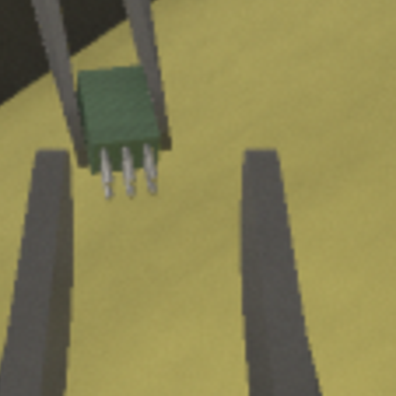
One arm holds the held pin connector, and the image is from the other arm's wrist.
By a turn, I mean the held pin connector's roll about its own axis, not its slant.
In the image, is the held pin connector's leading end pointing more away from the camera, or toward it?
toward
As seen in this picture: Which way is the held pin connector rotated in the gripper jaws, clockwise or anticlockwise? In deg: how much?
8 deg clockwise
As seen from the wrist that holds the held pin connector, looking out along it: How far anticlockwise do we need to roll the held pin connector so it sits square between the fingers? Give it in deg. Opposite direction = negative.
-8
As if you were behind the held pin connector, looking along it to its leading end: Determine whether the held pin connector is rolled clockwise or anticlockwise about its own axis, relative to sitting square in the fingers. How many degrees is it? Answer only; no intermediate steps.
8 deg anticlockwise
